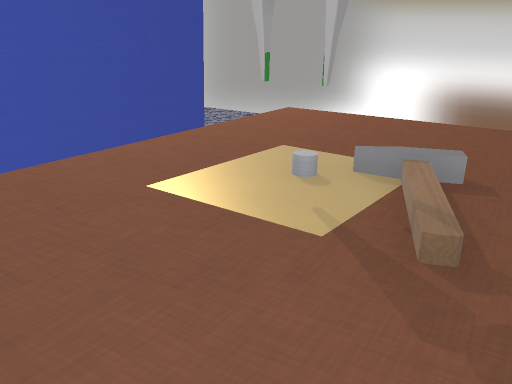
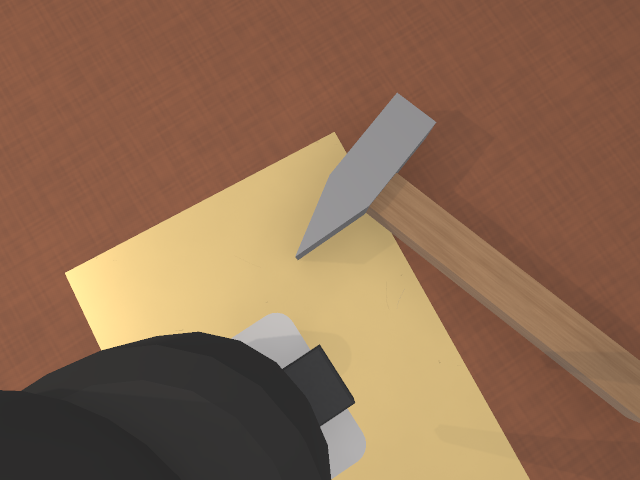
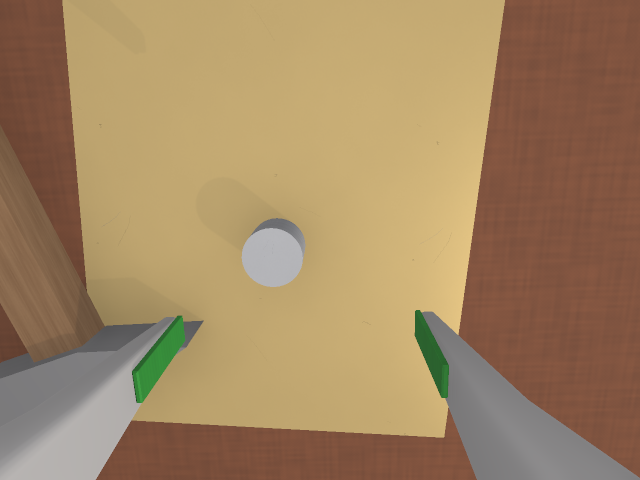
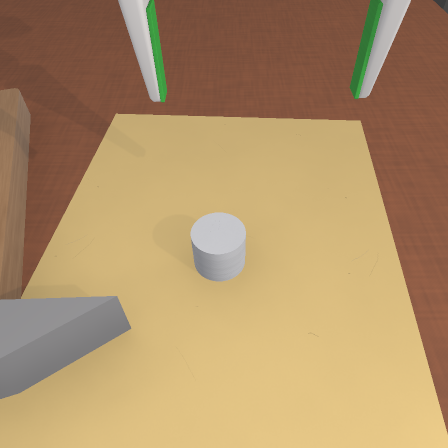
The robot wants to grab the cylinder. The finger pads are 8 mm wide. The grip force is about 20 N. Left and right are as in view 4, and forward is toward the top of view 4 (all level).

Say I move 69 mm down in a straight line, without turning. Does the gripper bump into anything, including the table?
No
